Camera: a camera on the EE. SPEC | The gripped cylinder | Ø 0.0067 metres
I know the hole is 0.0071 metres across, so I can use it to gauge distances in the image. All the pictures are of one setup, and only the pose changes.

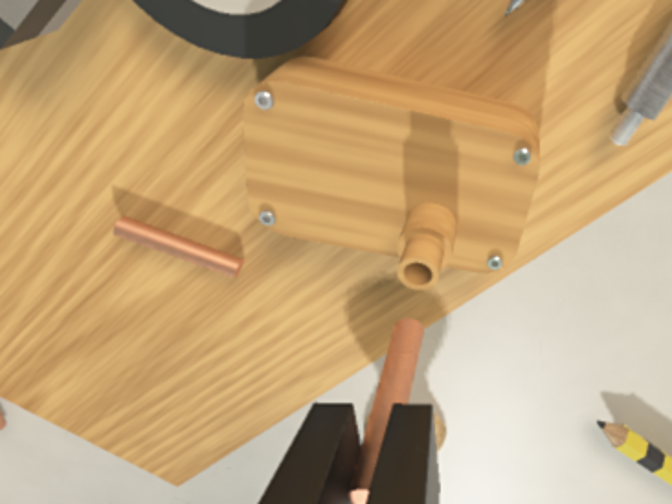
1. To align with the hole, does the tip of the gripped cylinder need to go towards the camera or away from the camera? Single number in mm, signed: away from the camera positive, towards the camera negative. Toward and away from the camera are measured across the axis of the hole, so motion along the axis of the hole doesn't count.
-3.4

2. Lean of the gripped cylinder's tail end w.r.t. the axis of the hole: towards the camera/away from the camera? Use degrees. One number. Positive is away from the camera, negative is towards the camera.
7

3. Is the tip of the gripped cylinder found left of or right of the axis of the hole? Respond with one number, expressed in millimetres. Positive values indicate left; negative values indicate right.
-1.4

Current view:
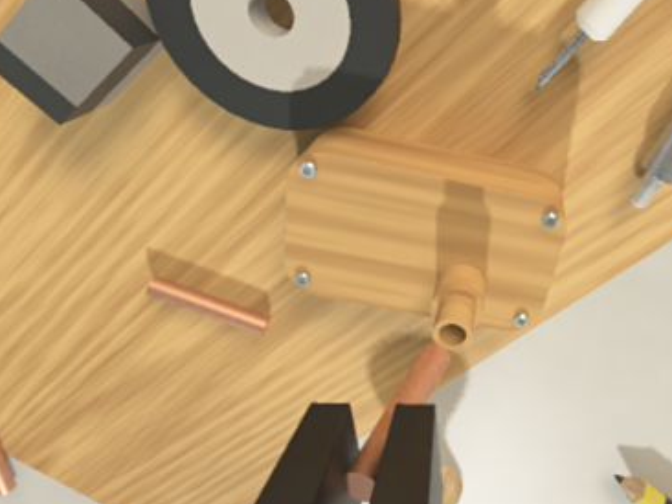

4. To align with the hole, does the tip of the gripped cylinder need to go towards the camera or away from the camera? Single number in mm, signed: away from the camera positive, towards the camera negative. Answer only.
2.8

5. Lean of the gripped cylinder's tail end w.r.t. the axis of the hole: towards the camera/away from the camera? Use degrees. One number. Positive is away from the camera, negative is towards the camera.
-3

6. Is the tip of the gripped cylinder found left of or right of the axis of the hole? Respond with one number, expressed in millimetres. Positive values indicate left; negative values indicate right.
3.0

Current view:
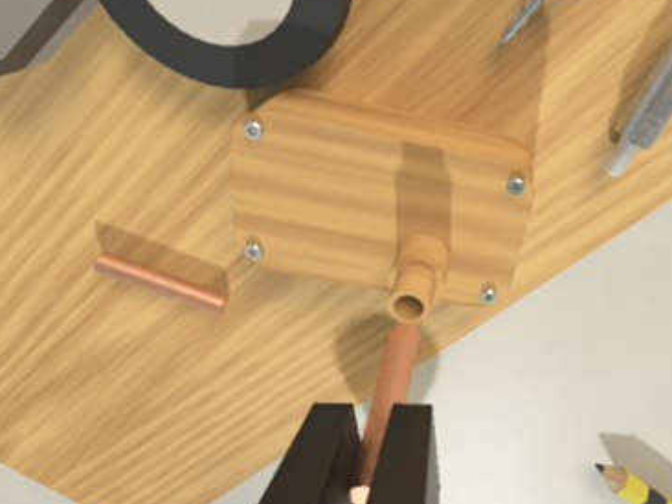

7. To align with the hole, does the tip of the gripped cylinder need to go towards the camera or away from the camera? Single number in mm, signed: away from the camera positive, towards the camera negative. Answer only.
-2.2

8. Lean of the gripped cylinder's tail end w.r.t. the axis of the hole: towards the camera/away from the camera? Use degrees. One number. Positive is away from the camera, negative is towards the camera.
7

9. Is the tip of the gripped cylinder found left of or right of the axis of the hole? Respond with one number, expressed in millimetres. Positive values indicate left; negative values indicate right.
-0.8

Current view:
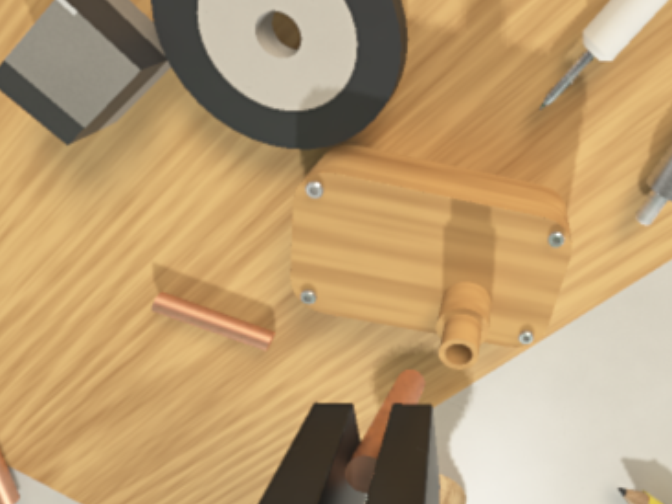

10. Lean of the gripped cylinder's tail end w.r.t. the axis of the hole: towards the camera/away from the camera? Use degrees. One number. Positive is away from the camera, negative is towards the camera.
-21

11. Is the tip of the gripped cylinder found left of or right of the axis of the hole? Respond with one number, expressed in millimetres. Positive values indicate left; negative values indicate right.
10.0

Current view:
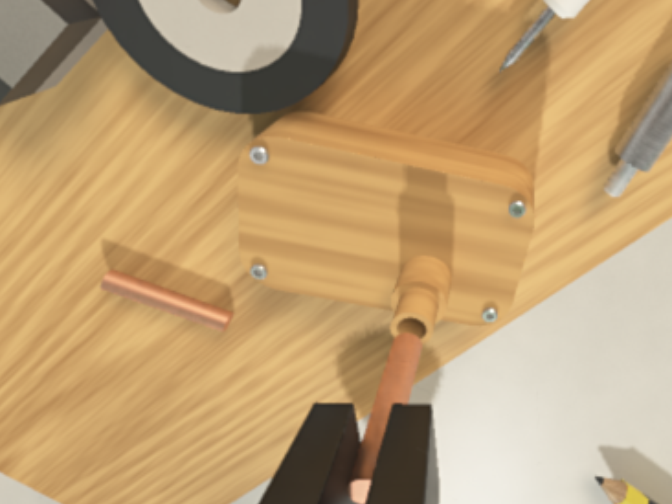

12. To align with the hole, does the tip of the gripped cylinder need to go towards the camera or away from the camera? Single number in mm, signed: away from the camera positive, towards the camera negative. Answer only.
0.0

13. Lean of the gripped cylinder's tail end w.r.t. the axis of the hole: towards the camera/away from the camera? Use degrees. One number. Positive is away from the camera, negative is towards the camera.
0

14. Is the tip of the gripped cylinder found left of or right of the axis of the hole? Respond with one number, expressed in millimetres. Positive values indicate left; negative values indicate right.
0.0
